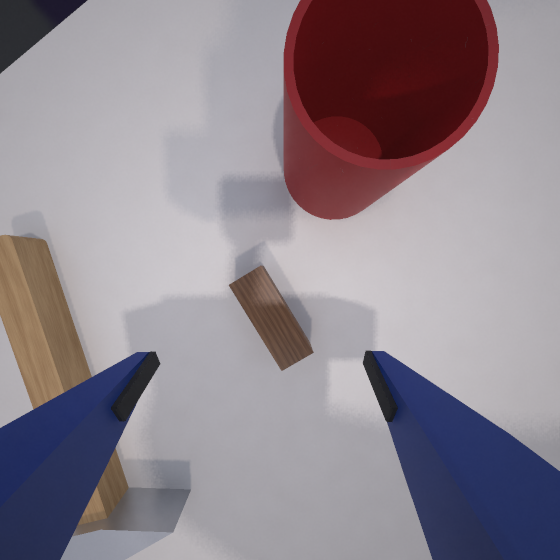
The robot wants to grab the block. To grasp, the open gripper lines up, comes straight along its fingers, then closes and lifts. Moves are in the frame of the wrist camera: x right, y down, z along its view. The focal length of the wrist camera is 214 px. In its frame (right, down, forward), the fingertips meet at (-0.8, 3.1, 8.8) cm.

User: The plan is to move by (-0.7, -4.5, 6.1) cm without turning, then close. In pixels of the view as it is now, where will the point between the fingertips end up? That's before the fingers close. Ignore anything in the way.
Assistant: (258, 260)

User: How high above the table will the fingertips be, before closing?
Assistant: 1.2 cm

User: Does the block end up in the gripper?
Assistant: No

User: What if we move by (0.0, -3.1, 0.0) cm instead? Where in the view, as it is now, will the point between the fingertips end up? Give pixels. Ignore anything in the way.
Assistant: (260, 281)
